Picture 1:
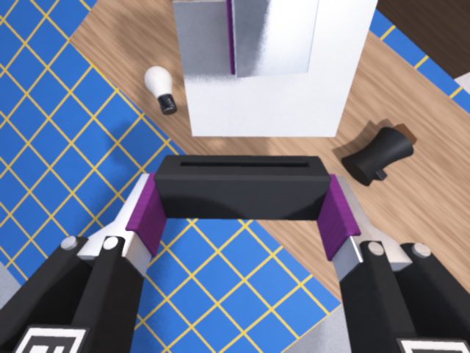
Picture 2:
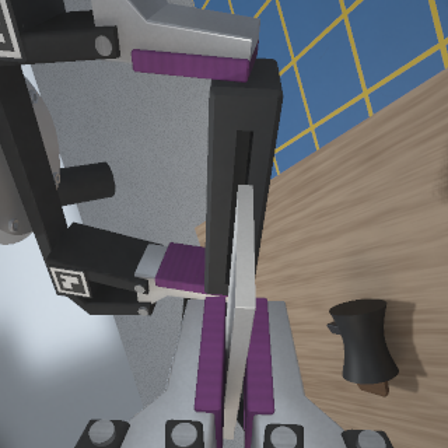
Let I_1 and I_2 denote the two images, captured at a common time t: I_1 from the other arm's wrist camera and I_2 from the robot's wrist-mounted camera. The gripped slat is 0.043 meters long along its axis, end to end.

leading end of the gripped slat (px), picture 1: [262, 134]
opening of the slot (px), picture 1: [244, 163]
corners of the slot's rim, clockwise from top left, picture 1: [181, 160], [307, 161], [310, 167], [179, 166]
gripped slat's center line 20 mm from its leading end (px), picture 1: [266, 84]
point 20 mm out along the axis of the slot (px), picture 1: [245, 122]
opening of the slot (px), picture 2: [236, 220]
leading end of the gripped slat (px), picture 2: [236, 267]
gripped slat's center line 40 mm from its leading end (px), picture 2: [234, 376]
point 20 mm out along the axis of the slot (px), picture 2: [235, 261]
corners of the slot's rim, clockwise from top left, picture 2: [236, 130], [253, 131], [236, 284], [224, 284]
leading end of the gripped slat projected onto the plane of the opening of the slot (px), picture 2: [237, 238]
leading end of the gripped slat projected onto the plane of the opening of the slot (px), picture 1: [260, 163]

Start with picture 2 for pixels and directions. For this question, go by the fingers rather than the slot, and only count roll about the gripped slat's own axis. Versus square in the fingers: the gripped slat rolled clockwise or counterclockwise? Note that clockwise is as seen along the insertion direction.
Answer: clockwise

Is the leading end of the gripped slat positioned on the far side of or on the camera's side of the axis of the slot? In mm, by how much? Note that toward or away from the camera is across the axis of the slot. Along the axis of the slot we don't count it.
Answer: far side, 7.5 mm
